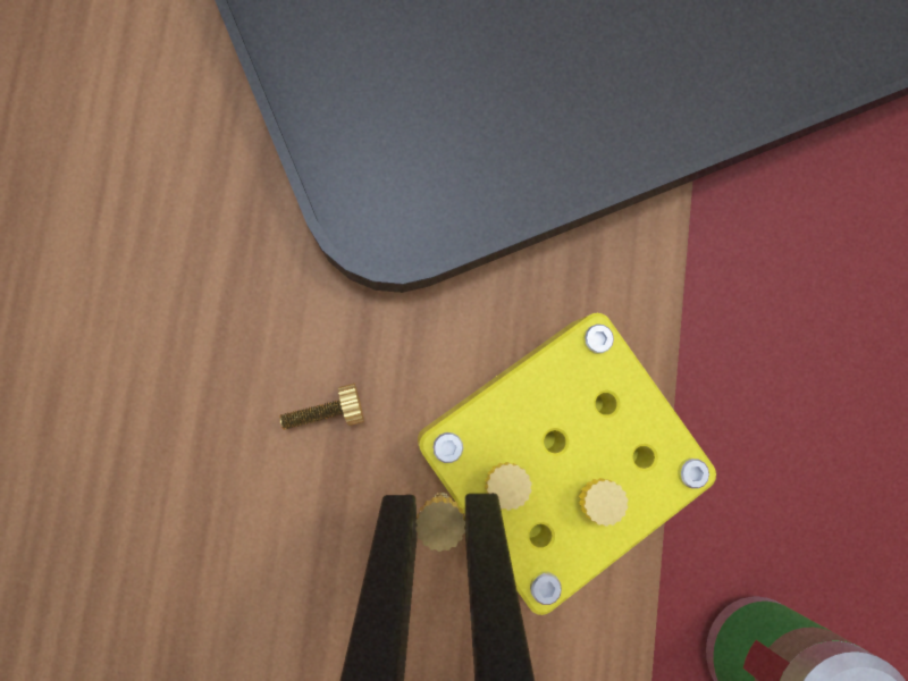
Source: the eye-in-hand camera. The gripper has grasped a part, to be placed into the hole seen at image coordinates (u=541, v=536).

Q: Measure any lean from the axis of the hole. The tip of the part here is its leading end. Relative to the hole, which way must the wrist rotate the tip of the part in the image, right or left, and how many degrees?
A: Left, 5 degrees

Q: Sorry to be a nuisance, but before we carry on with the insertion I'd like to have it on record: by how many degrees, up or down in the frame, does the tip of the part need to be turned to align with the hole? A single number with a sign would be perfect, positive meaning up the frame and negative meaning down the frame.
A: -4°

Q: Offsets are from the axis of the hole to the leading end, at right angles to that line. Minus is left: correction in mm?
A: 22 mm

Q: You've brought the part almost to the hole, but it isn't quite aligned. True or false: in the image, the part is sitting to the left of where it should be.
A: True

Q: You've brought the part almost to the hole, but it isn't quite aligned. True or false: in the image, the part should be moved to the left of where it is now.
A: False

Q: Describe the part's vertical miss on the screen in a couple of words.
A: Too far up
